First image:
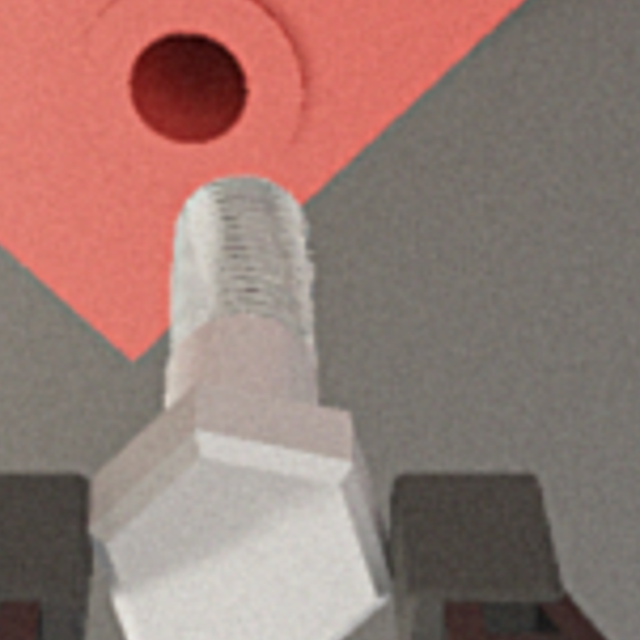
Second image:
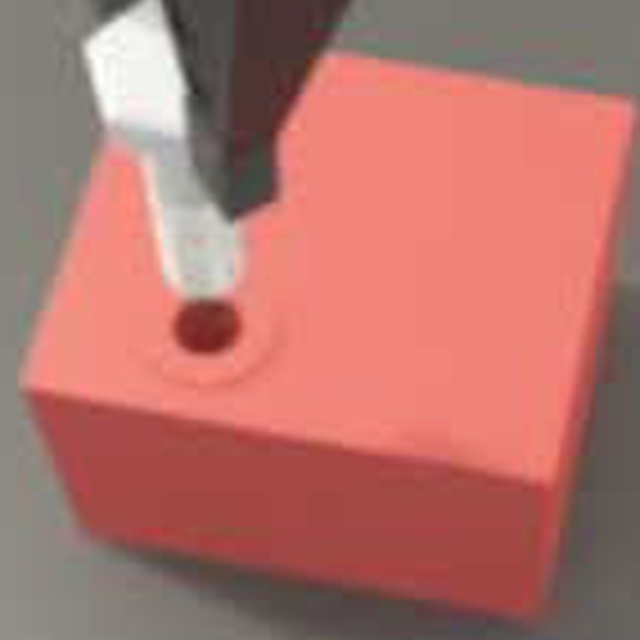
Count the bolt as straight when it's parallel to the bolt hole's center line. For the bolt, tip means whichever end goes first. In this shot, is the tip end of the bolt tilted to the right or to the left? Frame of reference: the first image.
It's tilted to the left.
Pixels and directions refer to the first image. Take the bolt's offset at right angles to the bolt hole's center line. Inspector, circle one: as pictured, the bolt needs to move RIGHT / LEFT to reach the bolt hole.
Left
